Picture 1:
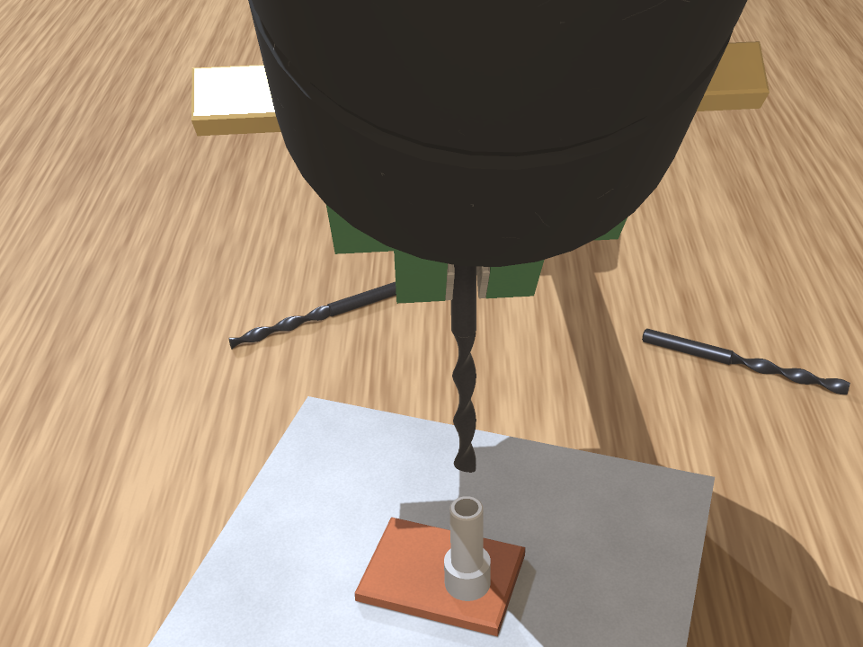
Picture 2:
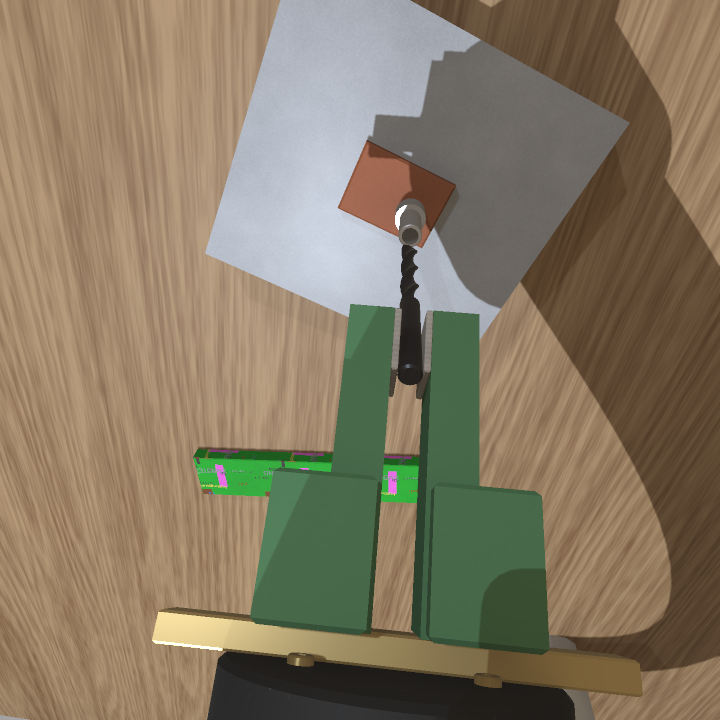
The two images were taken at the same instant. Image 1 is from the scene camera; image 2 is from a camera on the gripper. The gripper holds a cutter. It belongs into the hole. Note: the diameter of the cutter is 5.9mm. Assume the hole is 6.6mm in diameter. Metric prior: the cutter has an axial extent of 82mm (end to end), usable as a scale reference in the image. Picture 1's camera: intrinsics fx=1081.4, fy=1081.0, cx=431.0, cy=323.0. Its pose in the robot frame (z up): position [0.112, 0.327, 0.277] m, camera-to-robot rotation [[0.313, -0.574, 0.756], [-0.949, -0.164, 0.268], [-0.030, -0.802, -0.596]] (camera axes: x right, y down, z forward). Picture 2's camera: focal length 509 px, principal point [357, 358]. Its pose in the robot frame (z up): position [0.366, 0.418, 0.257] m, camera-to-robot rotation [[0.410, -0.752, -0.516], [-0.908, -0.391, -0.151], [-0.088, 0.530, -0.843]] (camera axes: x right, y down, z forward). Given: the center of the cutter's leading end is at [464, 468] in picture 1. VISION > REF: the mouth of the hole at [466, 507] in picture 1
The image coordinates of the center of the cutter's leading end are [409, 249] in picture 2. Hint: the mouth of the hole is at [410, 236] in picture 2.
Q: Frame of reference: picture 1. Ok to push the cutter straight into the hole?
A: Yes. It's lined up and straight, so slide it straight in.
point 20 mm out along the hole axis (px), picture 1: [465, 453]
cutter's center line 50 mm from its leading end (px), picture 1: [463, 314]
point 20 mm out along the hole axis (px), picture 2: [410, 254]
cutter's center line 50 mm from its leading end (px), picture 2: [409, 312]
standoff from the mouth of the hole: 14.7 mm
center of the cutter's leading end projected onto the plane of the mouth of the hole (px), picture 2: [409, 236]
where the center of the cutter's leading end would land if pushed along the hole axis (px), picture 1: [465, 507]
